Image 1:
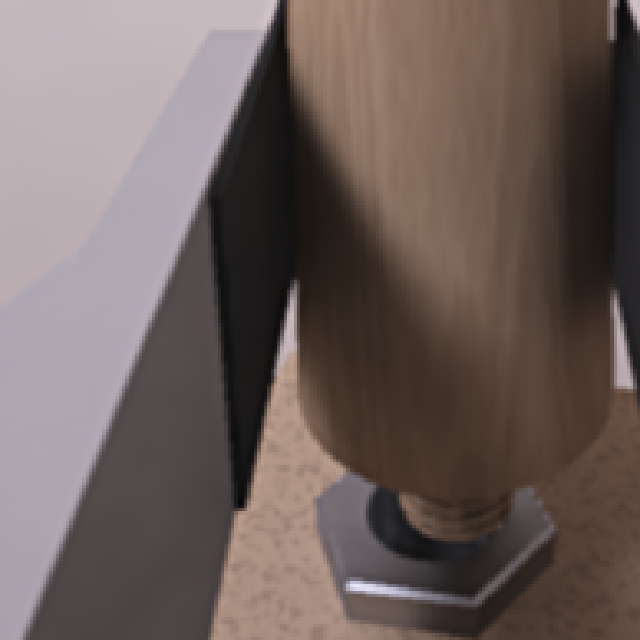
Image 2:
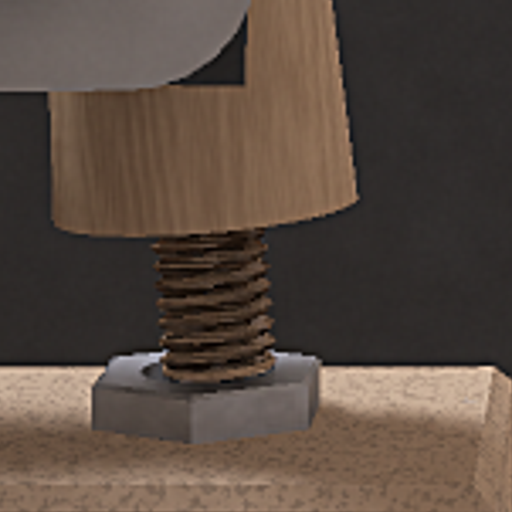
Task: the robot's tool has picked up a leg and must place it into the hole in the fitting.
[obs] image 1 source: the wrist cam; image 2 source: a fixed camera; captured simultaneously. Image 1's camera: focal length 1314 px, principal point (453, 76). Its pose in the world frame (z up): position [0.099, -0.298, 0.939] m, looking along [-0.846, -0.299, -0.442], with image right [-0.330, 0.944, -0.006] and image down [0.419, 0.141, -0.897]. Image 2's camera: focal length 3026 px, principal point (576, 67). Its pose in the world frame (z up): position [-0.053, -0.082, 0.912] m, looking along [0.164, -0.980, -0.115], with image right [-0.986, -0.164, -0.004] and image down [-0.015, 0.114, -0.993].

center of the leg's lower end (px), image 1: (458, 498)
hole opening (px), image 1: (432, 510)
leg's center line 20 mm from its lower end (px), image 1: (455, 317)
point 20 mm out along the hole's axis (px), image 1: (429, 318)
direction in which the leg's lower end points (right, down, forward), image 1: [0.01, 0.87, 0.50]
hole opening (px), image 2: (207, 369)
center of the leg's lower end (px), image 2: (219, 369)
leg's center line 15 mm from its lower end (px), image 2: (205, 195)
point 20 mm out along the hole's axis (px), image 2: (203, 137)
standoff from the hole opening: 0.4 mm
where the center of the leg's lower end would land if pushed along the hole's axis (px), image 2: (219, 374)
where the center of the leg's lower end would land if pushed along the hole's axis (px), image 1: (458, 502)
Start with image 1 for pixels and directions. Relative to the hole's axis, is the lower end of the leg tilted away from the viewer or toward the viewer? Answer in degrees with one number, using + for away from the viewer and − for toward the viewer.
+3
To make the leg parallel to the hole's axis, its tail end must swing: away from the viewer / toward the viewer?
away
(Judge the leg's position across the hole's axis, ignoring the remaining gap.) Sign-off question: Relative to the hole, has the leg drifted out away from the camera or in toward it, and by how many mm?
Out away from the camera, 0.9 mm
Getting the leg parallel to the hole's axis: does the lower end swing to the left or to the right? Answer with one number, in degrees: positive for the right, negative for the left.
0
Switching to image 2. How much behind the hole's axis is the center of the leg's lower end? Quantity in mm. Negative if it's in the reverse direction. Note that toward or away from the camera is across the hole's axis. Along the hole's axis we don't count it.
-2.1
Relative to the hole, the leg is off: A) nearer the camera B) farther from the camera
A
